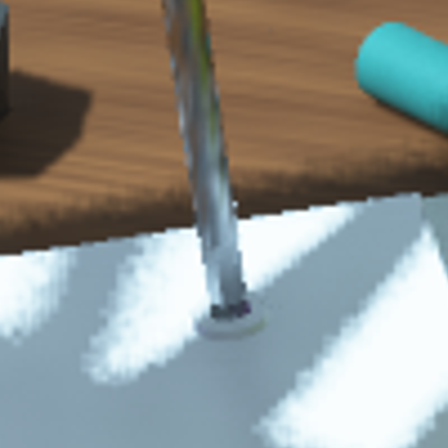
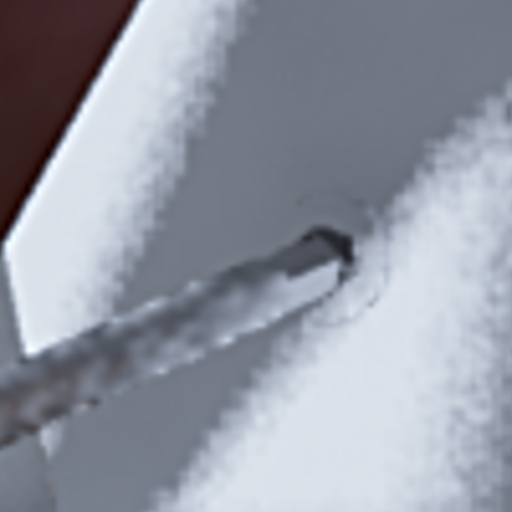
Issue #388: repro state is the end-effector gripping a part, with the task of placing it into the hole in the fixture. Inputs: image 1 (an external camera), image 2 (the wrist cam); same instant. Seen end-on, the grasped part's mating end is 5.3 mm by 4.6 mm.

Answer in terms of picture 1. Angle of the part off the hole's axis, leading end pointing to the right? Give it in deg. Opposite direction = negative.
-1

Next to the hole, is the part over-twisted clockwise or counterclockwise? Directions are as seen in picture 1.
clockwise

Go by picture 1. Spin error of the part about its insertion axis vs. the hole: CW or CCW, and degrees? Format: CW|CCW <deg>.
CW 21

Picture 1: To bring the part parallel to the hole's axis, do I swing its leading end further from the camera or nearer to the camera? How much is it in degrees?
2° nearer

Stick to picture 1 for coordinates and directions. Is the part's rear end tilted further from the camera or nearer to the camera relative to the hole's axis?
nearer

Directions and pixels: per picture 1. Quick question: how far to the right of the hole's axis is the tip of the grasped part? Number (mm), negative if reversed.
0.0

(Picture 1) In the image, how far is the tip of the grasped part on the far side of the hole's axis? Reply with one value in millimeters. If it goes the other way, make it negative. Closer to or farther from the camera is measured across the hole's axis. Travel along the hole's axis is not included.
0.1
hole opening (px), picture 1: [229, 309]
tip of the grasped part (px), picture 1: [227, 297]
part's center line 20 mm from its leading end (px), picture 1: [208, 172]
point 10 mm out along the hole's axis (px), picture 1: [219, 246]
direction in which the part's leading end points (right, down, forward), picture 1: [-0.01, 0.74, 0.67]
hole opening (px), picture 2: [323, 260]
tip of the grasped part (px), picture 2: [313, 266]
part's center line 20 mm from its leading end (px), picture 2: [199, 318]
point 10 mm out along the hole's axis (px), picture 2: [270, 289]
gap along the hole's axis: 1.8 mm
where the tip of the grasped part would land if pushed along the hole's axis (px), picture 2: [323, 261]
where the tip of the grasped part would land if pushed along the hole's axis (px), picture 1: [229, 308]

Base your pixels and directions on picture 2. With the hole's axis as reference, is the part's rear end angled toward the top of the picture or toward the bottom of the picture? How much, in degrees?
2° up
